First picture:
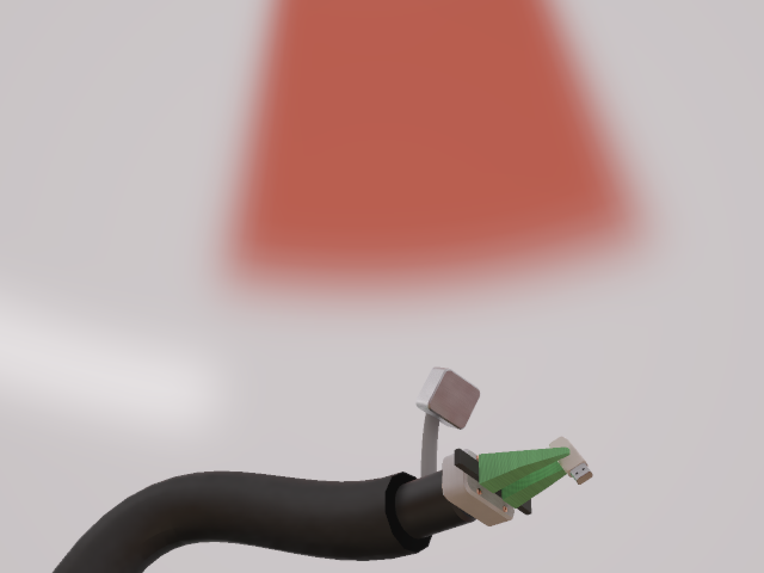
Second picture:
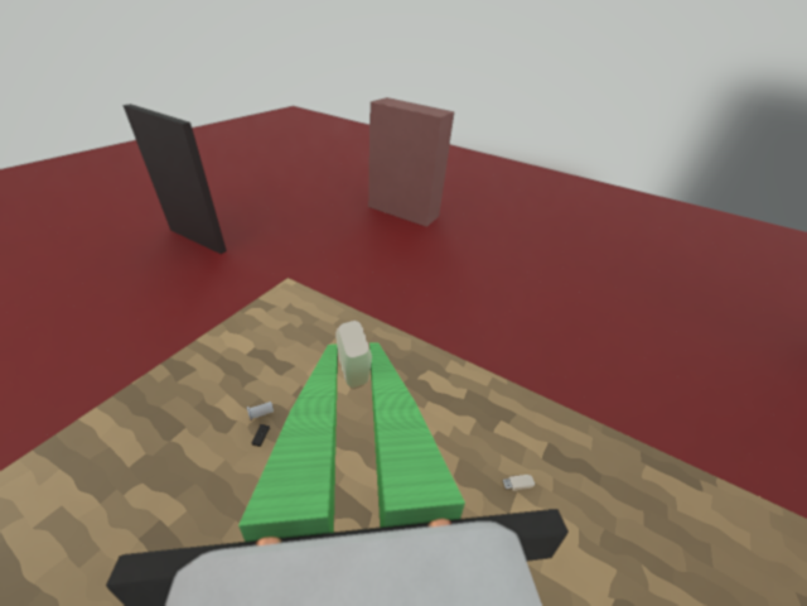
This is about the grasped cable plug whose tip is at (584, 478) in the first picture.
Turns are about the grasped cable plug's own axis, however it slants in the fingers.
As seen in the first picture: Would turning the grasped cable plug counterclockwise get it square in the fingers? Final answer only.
Yes
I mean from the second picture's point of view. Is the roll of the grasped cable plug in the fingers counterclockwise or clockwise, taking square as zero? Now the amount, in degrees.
Counterclockwise, 15.6°
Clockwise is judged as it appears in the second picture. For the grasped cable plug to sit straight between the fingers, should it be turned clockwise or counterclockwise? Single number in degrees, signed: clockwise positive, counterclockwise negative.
15.6
